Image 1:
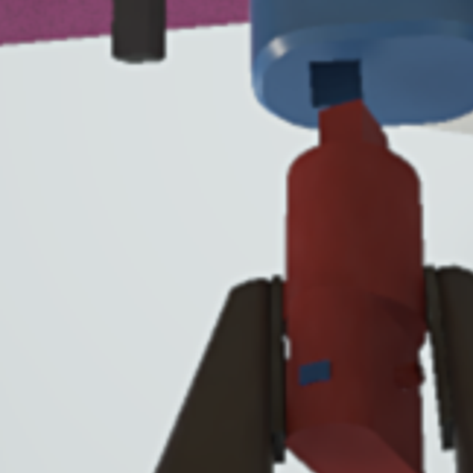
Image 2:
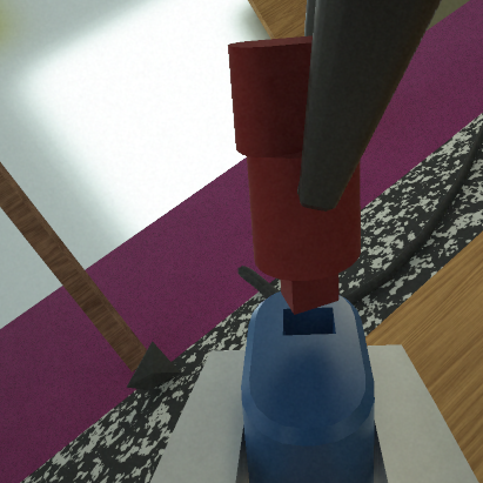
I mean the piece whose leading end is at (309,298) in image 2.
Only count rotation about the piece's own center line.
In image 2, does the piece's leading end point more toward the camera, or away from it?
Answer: away
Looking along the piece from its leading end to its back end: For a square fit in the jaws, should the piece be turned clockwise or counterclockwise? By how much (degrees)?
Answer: 22.0 degrees counterclockwise
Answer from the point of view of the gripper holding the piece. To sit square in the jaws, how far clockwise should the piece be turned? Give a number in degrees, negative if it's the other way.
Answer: 22.0
